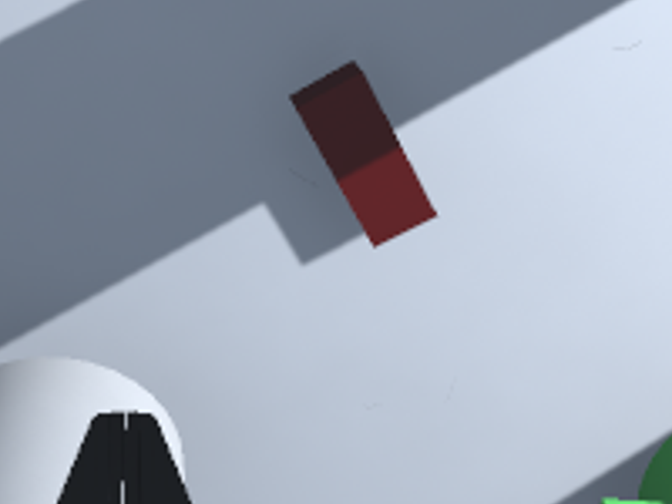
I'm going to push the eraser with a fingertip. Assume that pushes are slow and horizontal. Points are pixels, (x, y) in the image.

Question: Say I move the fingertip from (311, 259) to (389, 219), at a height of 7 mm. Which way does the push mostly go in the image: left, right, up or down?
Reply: right

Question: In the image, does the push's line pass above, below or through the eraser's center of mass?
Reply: Below it

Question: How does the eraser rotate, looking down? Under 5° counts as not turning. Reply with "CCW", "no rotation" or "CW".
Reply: CCW
